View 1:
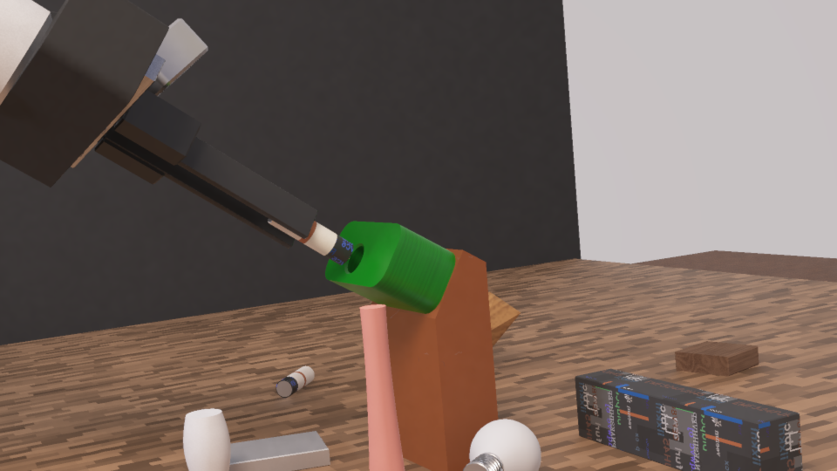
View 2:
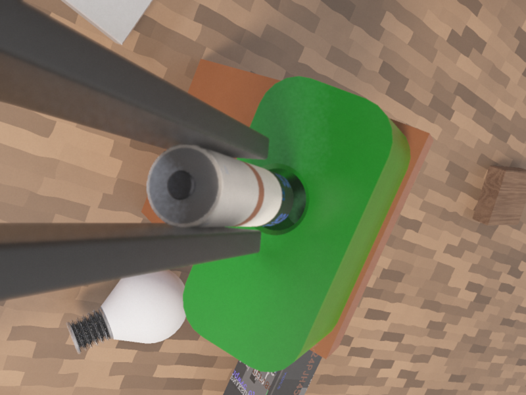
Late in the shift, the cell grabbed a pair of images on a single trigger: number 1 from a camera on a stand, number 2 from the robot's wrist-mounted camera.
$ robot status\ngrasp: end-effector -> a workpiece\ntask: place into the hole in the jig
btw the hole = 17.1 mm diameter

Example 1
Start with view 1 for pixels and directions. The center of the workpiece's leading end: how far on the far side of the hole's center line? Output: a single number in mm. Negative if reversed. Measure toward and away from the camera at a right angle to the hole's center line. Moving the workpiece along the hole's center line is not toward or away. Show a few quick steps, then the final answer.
View 1: tip at [346, 254], hole at [354, 258]
View 2: tip at [267, 198], hole at [274, 199]
Let g be the gap along the axis, d the offset away from view 1's camera, and s the offset downward in view 1
s ≈ 0.0 mm
In view 1 it looks 4.9 mm out along the axis: 0.91 g + 0.41 d = 4.9
In view 2 it looks 0.0 mm across the axis (down is positive): -0.88 d - 0.47 s = 0.0
Solving: g = 5.4 mm, d = 0.0 mm
Answer: 0.0
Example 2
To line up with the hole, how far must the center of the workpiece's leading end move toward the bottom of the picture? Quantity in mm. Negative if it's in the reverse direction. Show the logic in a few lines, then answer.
Tip at [346, 254], hole at [354, 258]
Gap along the axis ≈ 5.4 mm
Pushed straight in, it lands at [354, 258]
Its miss has a component of 0.1 px toward the top of the picture
Scale that way ≈ 1.72 px/mm
Offset = 0.1 / 1.72 = 0.1 mm
Answer: 0.1
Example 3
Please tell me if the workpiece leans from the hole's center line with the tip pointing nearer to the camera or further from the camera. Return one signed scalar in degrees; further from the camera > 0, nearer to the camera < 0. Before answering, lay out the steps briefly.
If it were straight, the workpiece would be seen about 66° from end-on
It's seen about 70° from end-on
Its back end leans 70 - 66 = 4° further from the camera, so its tip points nearer to the camera
Answer: -4
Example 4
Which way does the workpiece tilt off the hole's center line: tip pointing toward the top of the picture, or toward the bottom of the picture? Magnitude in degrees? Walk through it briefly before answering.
Tip at [346, 254]
20 mm back along its center line: [318, 237]
If it were straight, that would be at [317, 240]
The difference has a component of 2.5 px toward the top of the picture
At about 1.75 px/mm, that's 2.5 / 1.75 = 1.4 mm
Its back end leans asin(1.4 / 20) = 4° that way, so its tip points toward the bottom of the picture
Answer: down, 4°
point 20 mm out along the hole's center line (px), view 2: [244, 196]
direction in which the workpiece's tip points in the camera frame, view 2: [0.29, 0.05, 0.95]
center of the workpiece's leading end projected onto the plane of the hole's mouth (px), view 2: [274, 199]
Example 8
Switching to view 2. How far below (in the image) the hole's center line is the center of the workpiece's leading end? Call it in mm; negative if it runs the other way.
0.0
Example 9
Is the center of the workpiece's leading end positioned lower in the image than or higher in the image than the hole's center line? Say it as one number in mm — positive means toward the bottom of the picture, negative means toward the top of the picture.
0.0
